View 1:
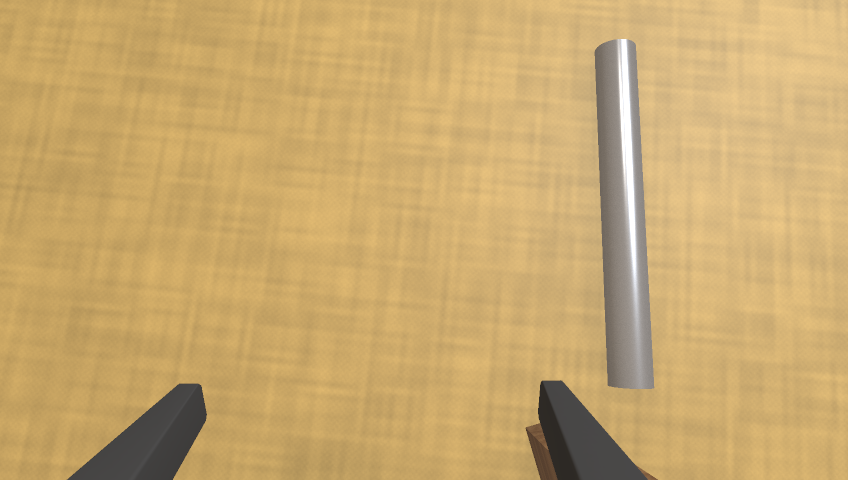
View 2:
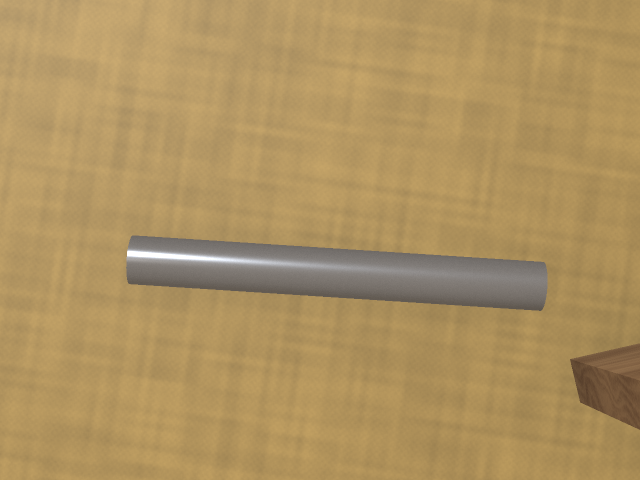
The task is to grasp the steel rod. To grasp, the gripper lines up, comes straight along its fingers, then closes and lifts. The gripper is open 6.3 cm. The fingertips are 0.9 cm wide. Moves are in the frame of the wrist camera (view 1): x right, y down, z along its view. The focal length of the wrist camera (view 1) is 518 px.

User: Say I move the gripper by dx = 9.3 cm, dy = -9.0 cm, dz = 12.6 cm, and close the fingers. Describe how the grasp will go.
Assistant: It's held firmly, and lifts cleanly.
